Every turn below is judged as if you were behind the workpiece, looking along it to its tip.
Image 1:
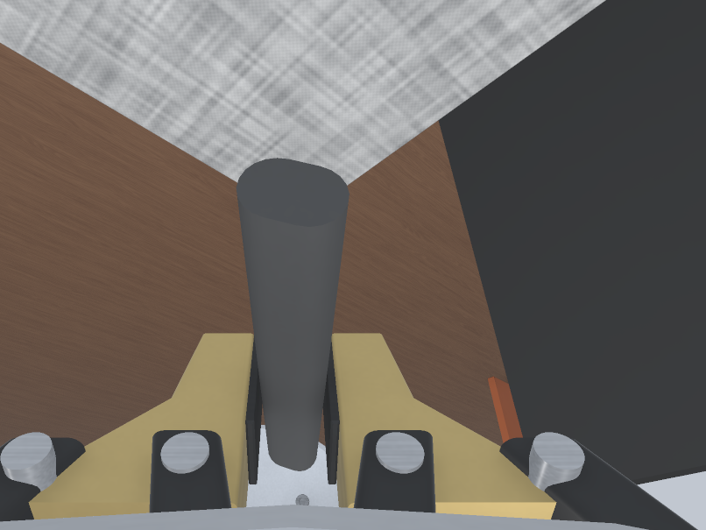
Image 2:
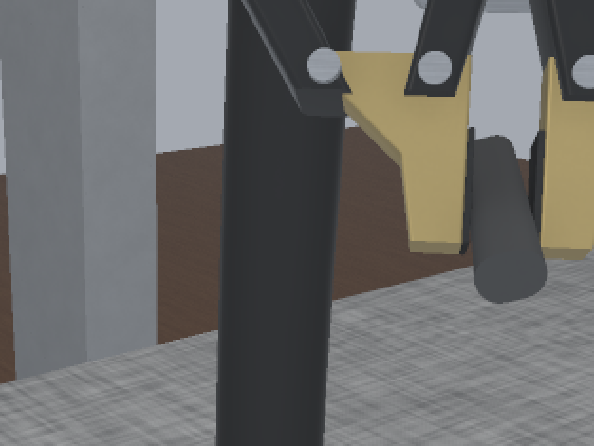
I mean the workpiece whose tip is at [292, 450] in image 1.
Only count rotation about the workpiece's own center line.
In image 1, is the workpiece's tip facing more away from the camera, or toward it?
away
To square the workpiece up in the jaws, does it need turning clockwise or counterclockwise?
counterclockwise
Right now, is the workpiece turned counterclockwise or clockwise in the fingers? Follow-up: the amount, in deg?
clockwise, 18°
